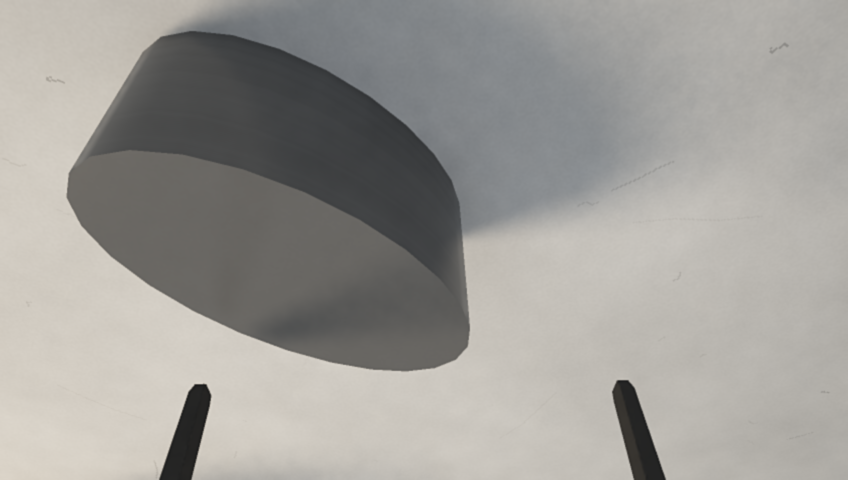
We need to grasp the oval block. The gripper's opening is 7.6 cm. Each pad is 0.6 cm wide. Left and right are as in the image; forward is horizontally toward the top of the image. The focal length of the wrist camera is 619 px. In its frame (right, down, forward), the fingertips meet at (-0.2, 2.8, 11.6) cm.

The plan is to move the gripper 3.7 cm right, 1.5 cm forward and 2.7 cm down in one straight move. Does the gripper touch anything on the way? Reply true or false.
true

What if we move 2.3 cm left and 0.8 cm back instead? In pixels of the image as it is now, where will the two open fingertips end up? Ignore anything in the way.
(98, 412) and (487, 409)

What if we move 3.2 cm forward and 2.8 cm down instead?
(199, 159) and (615, 158)
